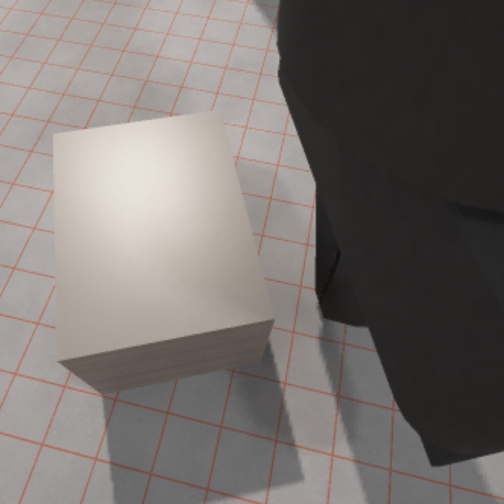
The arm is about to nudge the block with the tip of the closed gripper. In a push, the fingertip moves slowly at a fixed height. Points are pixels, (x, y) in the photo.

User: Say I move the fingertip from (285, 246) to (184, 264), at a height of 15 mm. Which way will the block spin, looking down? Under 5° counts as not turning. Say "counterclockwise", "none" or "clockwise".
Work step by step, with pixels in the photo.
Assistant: In the photo, it goes mostly left.
The center of mass is at (160, 252). Projected to the push's height, it's at (164, 265).
The push's line passes through the center of mass.
Pushing left, through the center of mass, slides it with almost no turn.
Answer: none
